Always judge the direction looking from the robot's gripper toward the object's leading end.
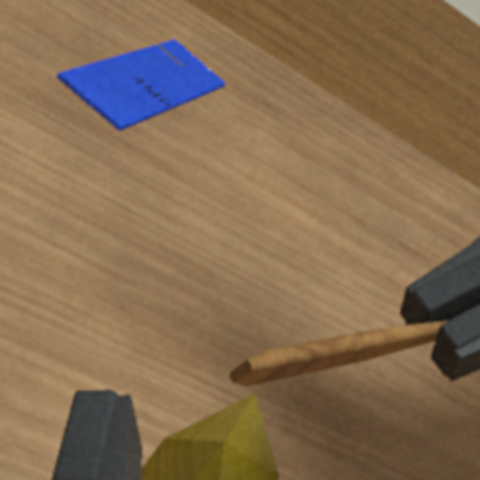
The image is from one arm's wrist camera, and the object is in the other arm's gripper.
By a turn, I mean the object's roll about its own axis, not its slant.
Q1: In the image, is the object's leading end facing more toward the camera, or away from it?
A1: Toward

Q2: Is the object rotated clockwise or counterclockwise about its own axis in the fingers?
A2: Counterclockwise

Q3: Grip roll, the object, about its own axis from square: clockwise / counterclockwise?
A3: Counterclockwise
